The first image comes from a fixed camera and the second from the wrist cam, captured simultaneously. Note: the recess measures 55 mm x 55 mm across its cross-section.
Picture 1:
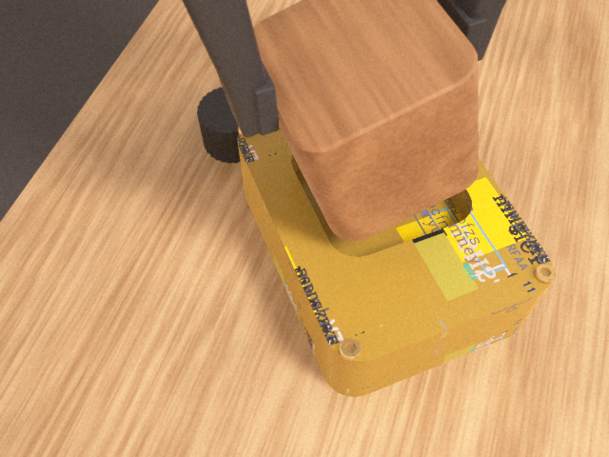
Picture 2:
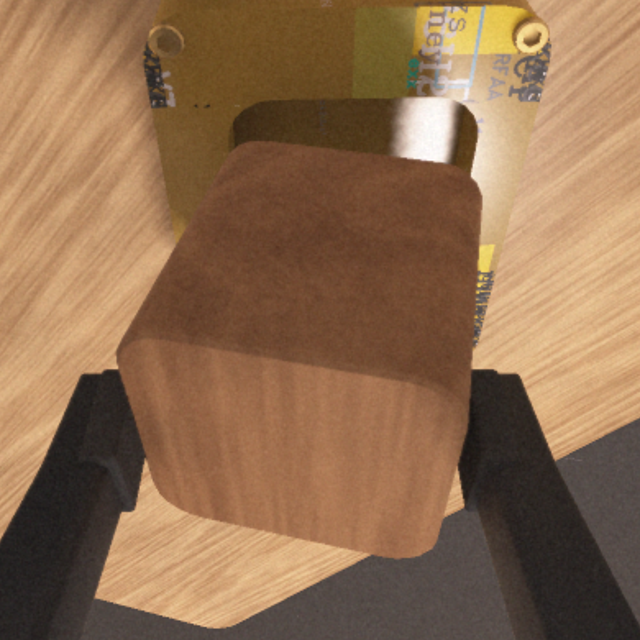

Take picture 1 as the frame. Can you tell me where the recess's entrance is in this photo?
(379, 180)
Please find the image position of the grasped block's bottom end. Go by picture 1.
(380, 156)
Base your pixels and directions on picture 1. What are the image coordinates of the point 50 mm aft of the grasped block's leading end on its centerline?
(355, 58)
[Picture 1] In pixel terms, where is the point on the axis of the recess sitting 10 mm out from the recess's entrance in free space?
(382, 163)
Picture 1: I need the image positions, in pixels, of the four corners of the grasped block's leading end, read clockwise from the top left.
(286, 137), (412, 74), (486, 178), (343, 248)
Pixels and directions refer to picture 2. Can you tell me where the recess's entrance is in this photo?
(350, 204)
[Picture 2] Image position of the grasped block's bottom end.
(346, 252)
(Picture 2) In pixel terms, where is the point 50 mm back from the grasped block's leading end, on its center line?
(292, 442)
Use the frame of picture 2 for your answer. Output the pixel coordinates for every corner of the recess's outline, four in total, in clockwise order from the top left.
(223, 100), (486, 96), (449, 285), (242, 290)
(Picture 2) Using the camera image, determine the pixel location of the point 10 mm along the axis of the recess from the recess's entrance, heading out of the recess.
(353, 231)
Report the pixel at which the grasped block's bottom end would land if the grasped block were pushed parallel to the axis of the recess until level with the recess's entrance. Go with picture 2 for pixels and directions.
(341, 208)
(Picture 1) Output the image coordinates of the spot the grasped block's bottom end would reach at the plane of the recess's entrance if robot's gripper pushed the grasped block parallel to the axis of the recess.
(376, 184)
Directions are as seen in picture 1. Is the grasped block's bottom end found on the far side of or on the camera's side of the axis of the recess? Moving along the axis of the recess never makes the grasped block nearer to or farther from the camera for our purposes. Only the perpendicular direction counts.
Camera's side
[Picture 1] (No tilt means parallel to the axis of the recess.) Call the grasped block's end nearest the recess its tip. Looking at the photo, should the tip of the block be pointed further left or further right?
It should be pointed further left.
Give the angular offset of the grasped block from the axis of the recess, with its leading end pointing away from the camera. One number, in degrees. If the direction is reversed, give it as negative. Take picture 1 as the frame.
8
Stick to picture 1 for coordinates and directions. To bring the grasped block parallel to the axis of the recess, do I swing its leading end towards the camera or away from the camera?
Towards
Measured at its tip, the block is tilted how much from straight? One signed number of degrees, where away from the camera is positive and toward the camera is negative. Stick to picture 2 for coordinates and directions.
+2°
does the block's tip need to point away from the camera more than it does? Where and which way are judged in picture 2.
no
